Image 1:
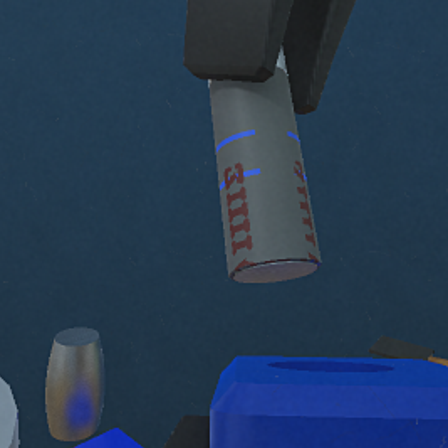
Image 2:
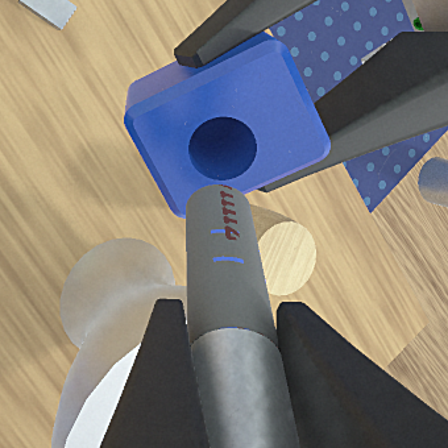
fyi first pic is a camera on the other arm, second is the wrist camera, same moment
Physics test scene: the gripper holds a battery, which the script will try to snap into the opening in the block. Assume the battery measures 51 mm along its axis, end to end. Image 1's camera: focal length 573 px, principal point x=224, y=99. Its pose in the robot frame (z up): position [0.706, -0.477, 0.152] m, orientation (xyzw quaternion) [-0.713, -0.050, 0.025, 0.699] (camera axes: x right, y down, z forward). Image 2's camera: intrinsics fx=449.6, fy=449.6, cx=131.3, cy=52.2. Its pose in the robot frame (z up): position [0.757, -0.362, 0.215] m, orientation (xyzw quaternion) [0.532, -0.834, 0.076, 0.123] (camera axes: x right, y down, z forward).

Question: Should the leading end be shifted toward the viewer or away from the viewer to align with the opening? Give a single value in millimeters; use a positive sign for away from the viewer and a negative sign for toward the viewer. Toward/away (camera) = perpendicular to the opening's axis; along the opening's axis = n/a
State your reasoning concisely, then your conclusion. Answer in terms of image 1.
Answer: Image 1: leading end at x=275, y=273, opening at x=330, y=366
Image 2: leading end at x=217, y=209, opening at x=222, y=149
Let g be the gap along the axis, d the offset away from image 1's camera, and s the offset to the right in image 1
s ≈ -7.4 mm
In image 1 it looks 12.6 mm out along the axis: 1.0 g + 0.07 d = 12.6
In image 2 it looks -6.0 mm across the axis (right is positive): -1.0 d + 0.02 s = -6.0
Solving: g = 12.2 mm, d = 5.9 mm
Final answer: -5.9

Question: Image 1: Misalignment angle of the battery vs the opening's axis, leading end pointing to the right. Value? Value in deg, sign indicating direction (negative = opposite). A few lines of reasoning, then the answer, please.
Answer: Leading end at x=275, y=273
30 mm back along its center line: x=250, y=101
If it were straight, that would be at x=272, y=89
The difference has a component of 23.1 px to the left
At about 5.75 px/mm, that's 23.1 / 5.75 = 4.0 mm
Its tail end leans asin(4.0 / 30) = 8° that way, so its leading end points to the right
Final answer: +8

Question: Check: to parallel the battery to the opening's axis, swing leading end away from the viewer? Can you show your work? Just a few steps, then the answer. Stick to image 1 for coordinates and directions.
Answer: If it were straight, the battery would be seen about 94° from end-on
It's seen about 101° from end-on
Its tail end leans 101 - 94 = 7° away from the viewer, so its leading end points toward the viewer
Final answer: Yes

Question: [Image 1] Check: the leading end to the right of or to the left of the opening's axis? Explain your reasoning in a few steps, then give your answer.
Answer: Leading end at x=275, y=273, opening at x=330, y=366
Gap along the axis ≈ 12.2 mm
Pushed straight in, it lands at x=276, y=361
Its miss has a component of 53.5 px to the left
Scale that way ≈ 7.24 px/mm
Offset = 53.5 / 7.24 = 7.4 mm
Final answer: Left
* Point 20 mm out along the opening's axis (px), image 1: x=323, y=215
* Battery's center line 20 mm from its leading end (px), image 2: x=226, y=285
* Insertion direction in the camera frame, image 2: [0.03, -0.21, 0.98]
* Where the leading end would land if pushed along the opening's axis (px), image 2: x=209, y=182

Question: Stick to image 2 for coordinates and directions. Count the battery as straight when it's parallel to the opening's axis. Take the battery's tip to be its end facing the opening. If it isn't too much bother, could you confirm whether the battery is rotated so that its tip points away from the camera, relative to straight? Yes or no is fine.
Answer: No

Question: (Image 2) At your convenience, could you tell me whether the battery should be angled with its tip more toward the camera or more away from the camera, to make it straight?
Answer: Away
